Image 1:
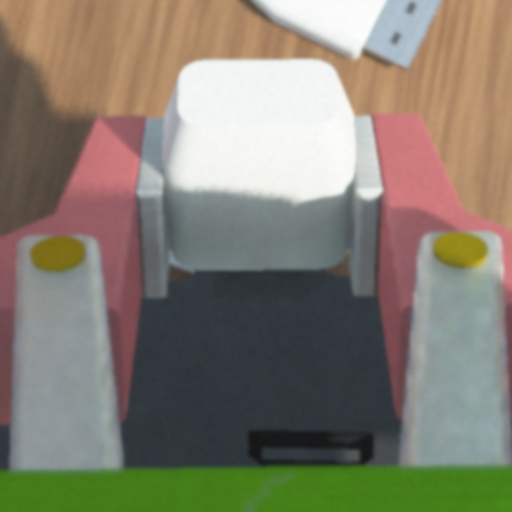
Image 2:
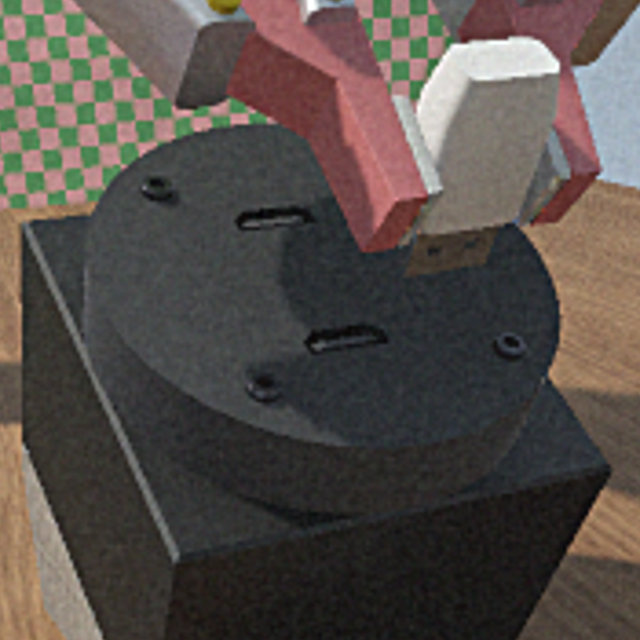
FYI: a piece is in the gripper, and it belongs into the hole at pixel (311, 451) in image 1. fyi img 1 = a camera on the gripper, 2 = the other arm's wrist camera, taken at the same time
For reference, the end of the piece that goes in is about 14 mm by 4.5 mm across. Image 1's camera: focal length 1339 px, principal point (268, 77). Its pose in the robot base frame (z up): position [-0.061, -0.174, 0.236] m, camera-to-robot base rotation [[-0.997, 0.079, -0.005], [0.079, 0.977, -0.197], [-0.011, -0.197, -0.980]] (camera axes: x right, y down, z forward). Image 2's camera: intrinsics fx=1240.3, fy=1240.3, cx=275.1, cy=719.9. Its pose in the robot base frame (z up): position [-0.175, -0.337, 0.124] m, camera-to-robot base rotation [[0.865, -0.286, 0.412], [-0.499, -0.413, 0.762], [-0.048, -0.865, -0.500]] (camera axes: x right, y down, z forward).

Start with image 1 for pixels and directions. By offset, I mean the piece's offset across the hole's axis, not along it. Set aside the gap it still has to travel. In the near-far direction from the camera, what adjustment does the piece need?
Move it nearer the camera.
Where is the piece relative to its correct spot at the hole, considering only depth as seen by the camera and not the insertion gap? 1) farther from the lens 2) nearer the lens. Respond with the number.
1
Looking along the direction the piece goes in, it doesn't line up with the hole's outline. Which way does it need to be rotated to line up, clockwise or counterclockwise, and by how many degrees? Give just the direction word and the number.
clockwise 2
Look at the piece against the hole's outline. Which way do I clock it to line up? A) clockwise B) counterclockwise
A
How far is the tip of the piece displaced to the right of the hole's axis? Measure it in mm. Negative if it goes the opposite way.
-6
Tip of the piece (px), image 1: (259, 280)
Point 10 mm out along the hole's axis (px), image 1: (313, 409)
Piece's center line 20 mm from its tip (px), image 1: (258, 167)
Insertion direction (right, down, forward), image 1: [0.00, 0.66, 0.75]
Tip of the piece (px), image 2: (437, 262)
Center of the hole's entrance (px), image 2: (345, 337)
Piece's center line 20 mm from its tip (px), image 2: (478, 138)
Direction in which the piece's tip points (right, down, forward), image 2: [-0.17, 0.53, 0.83]
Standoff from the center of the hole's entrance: 21 mm
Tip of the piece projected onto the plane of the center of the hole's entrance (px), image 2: (401, 371)
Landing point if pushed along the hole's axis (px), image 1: (260, 378)
